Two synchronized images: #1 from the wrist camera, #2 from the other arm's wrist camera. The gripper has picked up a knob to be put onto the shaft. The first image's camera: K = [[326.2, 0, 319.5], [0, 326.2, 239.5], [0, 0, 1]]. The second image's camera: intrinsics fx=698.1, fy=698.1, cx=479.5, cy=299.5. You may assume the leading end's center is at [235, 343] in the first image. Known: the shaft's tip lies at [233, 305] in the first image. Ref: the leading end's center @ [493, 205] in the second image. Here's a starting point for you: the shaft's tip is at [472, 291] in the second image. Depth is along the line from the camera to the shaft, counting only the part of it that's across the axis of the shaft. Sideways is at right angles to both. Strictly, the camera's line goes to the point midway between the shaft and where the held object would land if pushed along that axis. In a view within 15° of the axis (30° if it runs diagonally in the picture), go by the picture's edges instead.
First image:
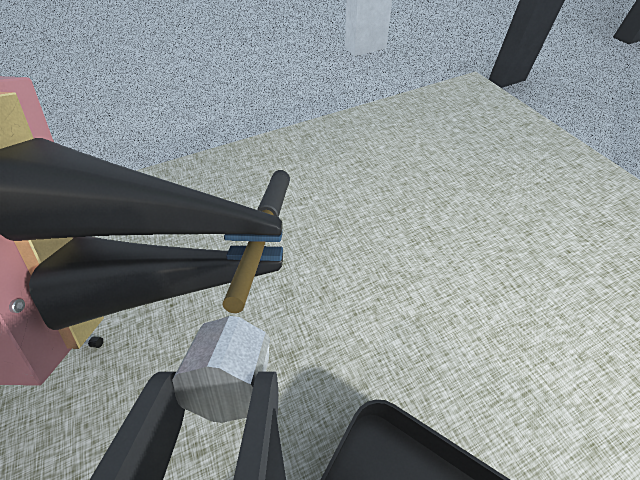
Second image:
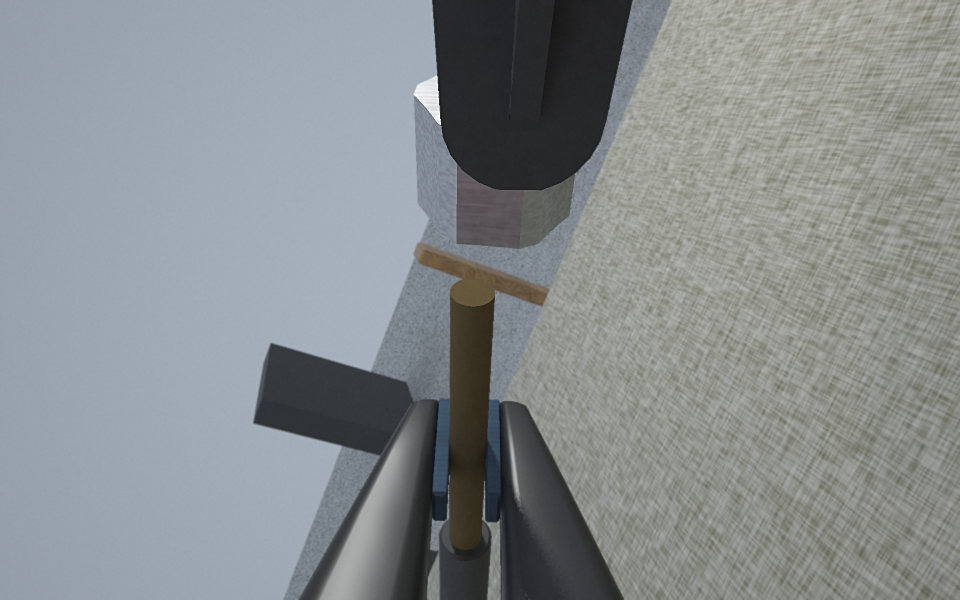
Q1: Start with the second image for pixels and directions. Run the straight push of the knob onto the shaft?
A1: Not yet. Tilt the knob's back end 2.6° away from the camera, pivoting on its leading end. Move the knob 2.4 mm left and 3.3 mm towards the camera. Then push it straight on.
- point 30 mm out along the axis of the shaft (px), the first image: [197, 400]
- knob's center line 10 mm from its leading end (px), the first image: [222, 375]
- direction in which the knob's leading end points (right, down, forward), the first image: [0.07, -0.50, 0.87]
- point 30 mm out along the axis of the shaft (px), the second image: [478, 81]
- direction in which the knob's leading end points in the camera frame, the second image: [-0.03, 0.75, 0.66]
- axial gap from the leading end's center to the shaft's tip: 12.0 mm
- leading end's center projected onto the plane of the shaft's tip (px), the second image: [490, 278]
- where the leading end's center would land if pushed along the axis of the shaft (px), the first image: [245, 312]
